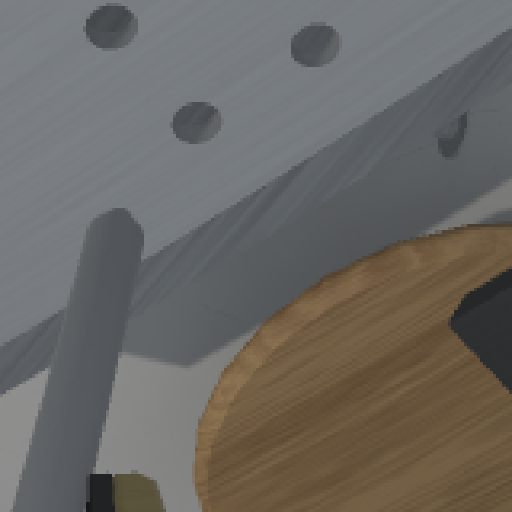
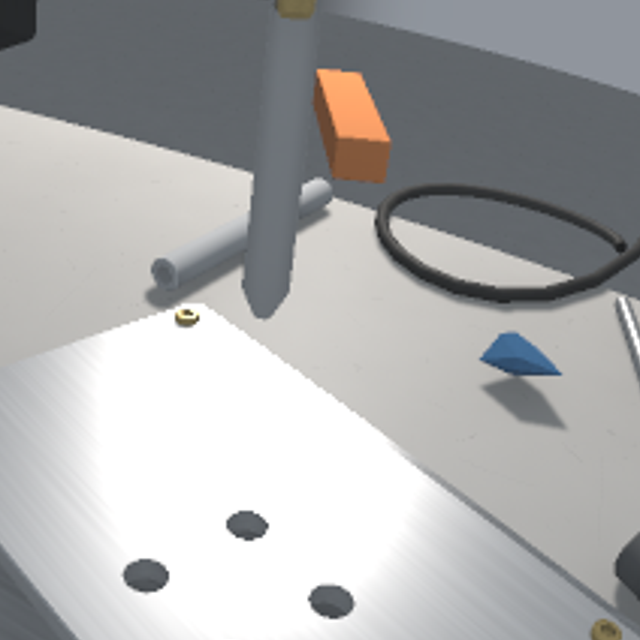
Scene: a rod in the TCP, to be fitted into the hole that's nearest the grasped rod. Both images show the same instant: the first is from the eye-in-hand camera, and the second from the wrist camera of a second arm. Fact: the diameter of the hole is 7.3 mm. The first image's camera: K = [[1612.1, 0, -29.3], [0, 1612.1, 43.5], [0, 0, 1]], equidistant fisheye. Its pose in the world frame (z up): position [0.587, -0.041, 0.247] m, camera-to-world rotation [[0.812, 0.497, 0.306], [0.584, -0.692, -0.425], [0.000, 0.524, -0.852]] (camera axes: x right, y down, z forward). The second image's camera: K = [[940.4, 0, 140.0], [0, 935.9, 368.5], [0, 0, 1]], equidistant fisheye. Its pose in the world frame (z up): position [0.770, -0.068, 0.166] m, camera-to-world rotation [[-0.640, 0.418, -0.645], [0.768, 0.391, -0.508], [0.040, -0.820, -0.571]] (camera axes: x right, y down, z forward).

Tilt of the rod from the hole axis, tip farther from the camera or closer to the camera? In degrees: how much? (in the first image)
farther, 3 degrees

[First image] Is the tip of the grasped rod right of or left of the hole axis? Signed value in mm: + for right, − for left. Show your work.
Tip at (120, 216), hole at (111, 27)
Gap along the axis ≈ 39.7 mm
Pushed straight in, it lands at (98, 40)
Its miss has a component of 15.0 px left
Scale that way ≈ 7.23 px/mm
Offset = 15.0 / 7.23 = 2.1 mm
Final answer: -2.1

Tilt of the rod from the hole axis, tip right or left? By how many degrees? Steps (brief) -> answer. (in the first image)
Tip at (120, 216)
30 mm back along its center line: (79, 385)
If it were straight, that would be at (141, 392)
The difference has a component of 60.3 px left
At about 9.67 px/mm, that's 60.3 / 9.67 = 6.2 mm
Its tail end leans asin(6.2 / 30) = 12° that way, so its tip points right
Final answer: right, 12 degrees
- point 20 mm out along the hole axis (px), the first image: (123, 108)
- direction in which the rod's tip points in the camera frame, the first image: [0.21, -0.50, 0.84]
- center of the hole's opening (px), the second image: (247, 525)
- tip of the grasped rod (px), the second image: (262, 316)
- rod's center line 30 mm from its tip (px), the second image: (285, 108)
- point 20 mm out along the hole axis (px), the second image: (261, 432)
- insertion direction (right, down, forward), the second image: [-0.04, 0.82, 0.57]
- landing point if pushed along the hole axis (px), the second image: (234, 517)
